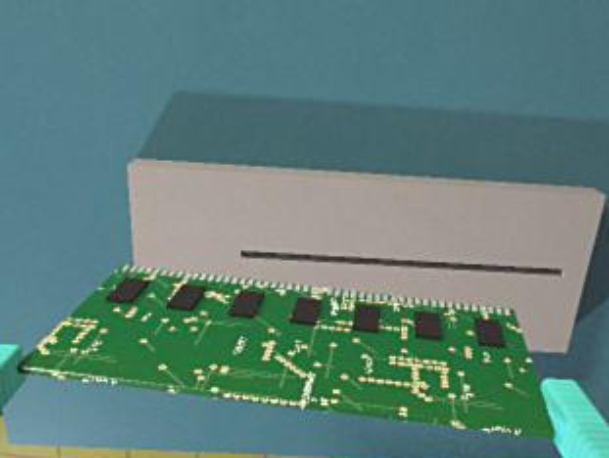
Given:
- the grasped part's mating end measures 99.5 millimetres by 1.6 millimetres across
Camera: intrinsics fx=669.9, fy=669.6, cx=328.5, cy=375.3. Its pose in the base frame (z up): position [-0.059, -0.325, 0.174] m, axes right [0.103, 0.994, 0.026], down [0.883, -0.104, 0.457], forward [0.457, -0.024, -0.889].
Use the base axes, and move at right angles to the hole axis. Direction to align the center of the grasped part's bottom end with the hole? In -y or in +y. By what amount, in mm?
+y, 27 mm
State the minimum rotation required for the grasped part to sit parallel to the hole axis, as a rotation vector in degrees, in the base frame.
[-7, -2, 0]
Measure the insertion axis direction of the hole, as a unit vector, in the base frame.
[0.00, 0.00, -1.00]
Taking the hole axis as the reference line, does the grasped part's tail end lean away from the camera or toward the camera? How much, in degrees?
Away, 0.7°
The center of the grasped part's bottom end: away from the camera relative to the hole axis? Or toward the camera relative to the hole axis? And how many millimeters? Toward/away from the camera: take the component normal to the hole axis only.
Toward, 12 mm
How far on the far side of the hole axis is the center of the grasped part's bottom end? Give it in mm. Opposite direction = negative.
-12
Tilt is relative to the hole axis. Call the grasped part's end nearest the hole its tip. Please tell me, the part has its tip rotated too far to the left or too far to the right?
Too far to the right.
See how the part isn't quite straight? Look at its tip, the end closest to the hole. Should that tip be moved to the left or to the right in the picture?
Left
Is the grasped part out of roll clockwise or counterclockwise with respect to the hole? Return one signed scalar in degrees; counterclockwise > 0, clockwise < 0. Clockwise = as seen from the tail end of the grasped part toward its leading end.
-0.9
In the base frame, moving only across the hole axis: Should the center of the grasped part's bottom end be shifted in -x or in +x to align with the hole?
+x
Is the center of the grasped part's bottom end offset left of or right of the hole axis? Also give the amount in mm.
Left, 25 mm
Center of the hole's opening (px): (404, 263)
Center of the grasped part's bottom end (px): (315, 289)
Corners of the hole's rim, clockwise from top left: (248, 251), (556, 269), (555, 275), (248, 258)
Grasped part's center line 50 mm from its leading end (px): (284, 390)
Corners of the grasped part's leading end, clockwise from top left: (132, 265), (503, 308), (502, 313), (133, 271)
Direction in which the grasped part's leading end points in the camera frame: [0.10, -0.49, 0.86]
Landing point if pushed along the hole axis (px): (314, 246)
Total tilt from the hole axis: 7.7°
